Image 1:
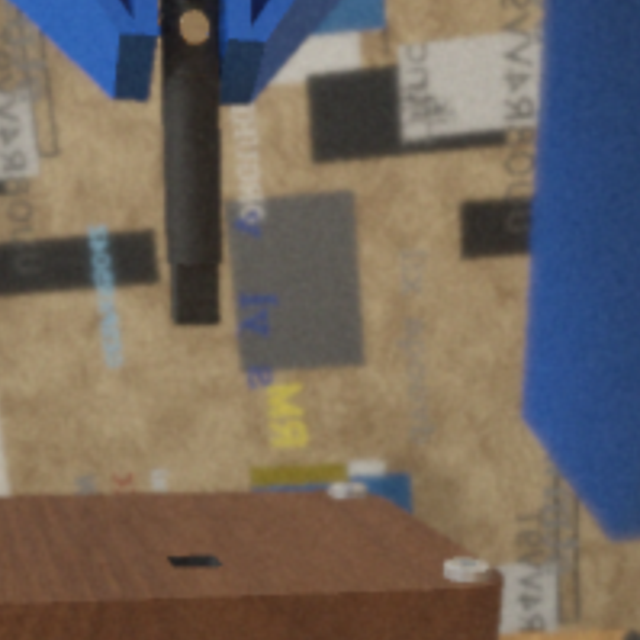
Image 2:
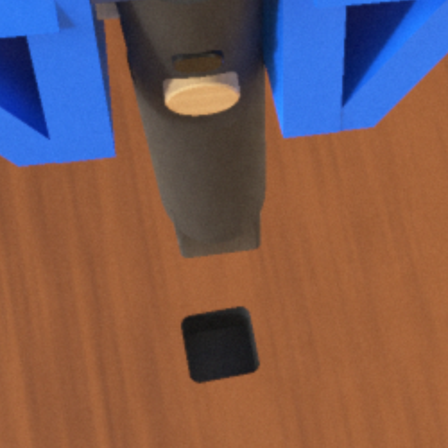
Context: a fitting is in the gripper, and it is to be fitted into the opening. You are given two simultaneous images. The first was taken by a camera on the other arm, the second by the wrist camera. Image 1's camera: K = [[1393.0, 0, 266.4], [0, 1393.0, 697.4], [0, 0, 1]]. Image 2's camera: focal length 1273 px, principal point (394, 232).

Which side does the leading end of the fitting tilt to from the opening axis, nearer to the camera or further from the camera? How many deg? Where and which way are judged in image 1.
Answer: Further, 1°

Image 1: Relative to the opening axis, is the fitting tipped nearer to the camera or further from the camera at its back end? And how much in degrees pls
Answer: Nearer, 1°

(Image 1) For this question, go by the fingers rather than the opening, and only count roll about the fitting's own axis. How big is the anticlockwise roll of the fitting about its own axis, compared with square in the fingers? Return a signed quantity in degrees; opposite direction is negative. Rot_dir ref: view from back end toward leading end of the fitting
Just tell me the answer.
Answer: 0

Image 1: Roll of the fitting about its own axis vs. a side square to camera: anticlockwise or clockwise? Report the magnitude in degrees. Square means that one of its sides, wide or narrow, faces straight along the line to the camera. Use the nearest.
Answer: Can't tell exactly from this view: probably between 7° clockwise and 25° anticlockwise. A closer look or another angle would help.

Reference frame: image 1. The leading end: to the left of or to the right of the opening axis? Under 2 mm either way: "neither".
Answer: neither

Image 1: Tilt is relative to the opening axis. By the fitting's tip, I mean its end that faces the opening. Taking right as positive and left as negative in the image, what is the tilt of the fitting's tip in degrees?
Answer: 2°

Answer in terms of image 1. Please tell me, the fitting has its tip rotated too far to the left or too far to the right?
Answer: Too far to the right.

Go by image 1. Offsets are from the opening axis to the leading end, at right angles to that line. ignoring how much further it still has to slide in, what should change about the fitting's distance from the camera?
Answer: make it closer

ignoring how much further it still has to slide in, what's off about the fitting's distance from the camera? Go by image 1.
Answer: it's too far
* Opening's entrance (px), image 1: (194, 561)
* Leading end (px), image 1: (195, 324)
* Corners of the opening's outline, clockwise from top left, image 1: (165, 556), (214, 554), (224, 566), (173, 568)
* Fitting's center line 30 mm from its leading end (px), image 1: (189, 56)
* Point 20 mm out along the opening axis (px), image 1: (196, 402)
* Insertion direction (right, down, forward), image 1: [-0.03, 0.94, 0.33]
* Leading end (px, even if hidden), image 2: (216, 218)
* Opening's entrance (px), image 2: (220, 344)
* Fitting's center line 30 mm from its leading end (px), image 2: (193, 26)
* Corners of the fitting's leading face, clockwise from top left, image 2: (177, 189), (247, 180), (257, 247), (185, 257)
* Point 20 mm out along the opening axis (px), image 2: (219, 284)
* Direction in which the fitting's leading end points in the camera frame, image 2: [-0.09, 0.30, 0.95]
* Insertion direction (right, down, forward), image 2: [-0.13, 0.31, 0.94]
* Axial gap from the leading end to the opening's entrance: 29 mm
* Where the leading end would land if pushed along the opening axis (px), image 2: (218, 319)
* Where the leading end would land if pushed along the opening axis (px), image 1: (193, 557)

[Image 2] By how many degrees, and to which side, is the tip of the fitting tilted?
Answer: 2° to the right

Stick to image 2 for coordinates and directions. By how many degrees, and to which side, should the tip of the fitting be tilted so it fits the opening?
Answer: 2° to the left
